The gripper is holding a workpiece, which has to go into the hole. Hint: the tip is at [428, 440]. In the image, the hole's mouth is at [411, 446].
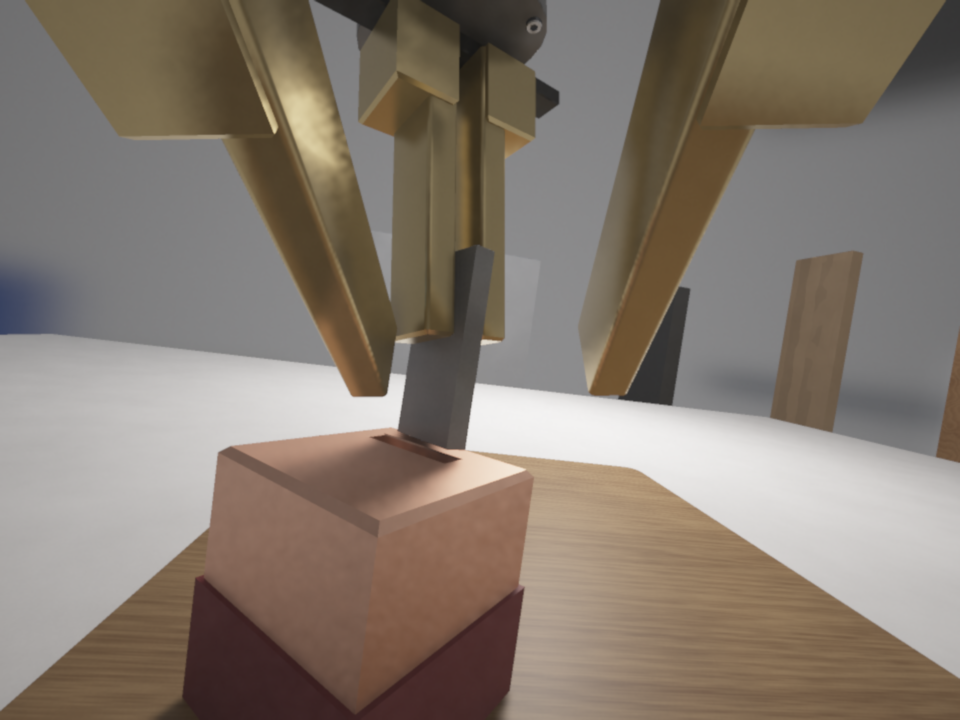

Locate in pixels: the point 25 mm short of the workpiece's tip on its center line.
[441, 358]
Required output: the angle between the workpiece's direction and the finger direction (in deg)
8
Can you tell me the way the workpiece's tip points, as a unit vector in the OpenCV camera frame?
[-0.15, 0.99, -0.06]
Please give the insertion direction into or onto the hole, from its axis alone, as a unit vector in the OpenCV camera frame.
[-0.14, 0.99, 0.04]
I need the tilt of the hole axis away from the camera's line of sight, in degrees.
75
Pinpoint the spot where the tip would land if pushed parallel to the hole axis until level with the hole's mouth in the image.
[427, 445]
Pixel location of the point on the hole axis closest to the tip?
[412, 441]
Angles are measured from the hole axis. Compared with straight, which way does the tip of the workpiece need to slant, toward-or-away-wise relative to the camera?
Away from the camera
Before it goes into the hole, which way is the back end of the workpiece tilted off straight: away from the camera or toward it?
The back end is tilted 6° away from the camera.
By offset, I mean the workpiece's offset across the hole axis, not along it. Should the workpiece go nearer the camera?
Yes
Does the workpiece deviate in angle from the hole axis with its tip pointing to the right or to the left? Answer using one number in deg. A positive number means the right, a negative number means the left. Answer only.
-1
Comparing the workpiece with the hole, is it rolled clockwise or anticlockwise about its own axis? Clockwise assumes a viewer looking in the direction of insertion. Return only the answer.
Clockwise
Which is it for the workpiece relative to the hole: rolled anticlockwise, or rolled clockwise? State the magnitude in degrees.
19° clockwise
